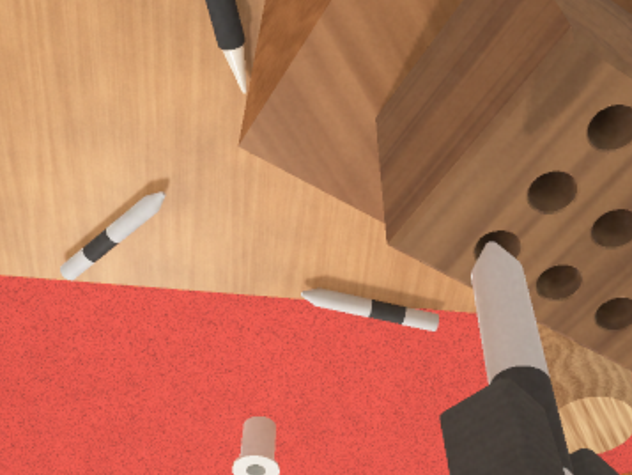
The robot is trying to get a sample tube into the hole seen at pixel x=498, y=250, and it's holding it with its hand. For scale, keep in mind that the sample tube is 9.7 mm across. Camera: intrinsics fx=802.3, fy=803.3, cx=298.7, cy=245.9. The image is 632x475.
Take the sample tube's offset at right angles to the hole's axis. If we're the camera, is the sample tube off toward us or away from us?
toward us
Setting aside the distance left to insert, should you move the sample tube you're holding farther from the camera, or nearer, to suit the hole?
Farther
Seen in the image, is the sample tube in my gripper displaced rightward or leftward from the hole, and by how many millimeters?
Leftward, 1.1 mm
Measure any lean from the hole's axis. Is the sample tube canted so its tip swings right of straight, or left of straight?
Right
